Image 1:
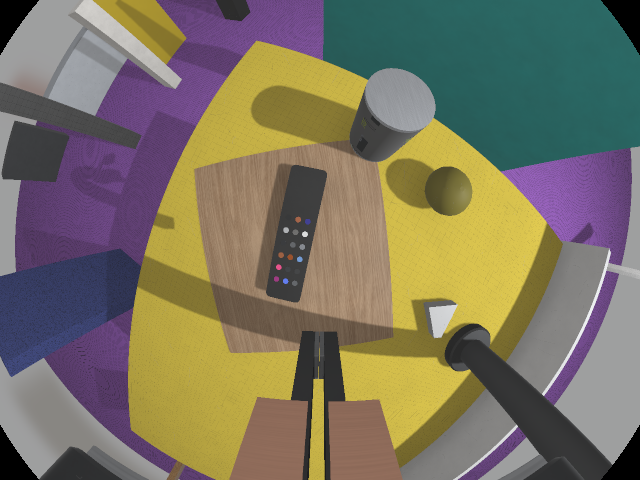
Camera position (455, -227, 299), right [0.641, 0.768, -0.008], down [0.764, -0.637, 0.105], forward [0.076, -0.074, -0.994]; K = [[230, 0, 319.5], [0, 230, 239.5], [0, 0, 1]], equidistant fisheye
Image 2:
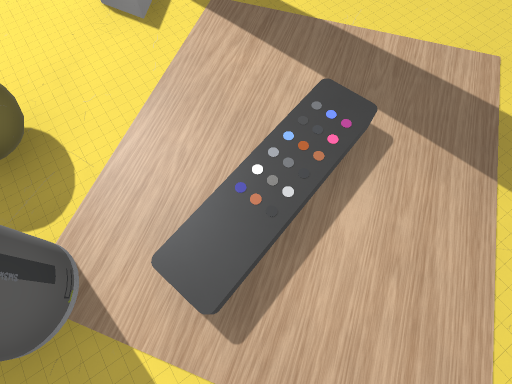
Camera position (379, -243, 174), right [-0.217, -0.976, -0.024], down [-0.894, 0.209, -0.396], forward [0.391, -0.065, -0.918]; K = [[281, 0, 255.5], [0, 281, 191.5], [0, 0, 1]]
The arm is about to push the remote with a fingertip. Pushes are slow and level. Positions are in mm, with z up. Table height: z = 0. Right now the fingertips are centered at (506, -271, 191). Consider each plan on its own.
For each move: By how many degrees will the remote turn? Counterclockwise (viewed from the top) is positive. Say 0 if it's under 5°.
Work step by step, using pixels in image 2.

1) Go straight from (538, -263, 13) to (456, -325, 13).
Center of mass: (275, 182)
Path: (240, 81) to (359, 156)
Looking along the push, its line passes 47 mm left of the center of mass.
Pushing on the left turns it clockwise.
Answer: -36

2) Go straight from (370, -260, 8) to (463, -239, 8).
Center of mass: (275, 182)
Path: (299, 323) to (228, 178)
Looking along the push, its line passes 26 mm left of the center of mass.
Pushing on the left turns it clockwise.
Answer: -35

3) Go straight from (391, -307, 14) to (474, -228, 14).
Center of mass: (275, 182)
Path: (370, 261) to (208, 162)
Looking along the push, its line passes 14 mm left of the center of mass.
Pushing on the left turns it clockwise.
Answer: -43

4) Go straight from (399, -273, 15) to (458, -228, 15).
Center of mass: (275, 182)
Path: (308, 260) to (210, 183)
Looking along the push, its line passes 29 mm left of the center of mass.
Pushing on the left turns it clockwise.
Answer: -37

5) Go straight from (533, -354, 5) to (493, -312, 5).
Center of mass: (275, 182)
Path: (356, 73) to (320, 122)
The line of the push goes through the center of mass.
That leaves almost no lever to turn it.
Answer: 0

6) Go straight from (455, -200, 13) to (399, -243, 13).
Center of mass: (275, 182)
Path: (168, 198) to (255, 274)
Looking along the push, its line passes 53 mm right of the center of mass.
Pushing on the right turns it counterclockwise.
Answer: 33

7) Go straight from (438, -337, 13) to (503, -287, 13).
Center of mass: (275, 182)
Path: (387, 176) to (284, 111)
Looking along the push, its line passes 45 mm right of the center of mass.
Pushing on the right turns it counterclockwise.
Answer: 35

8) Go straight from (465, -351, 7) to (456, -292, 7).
Center of mass: (275, 182)
Path: (387, 143) to (309, 171)
The line of the push goes through the center of mass.
The fingertip meets that side 61° from head-on, so it slides along it, and the force ends up right of the center of mass.
That turns it counterclockwise.
Answer: 12
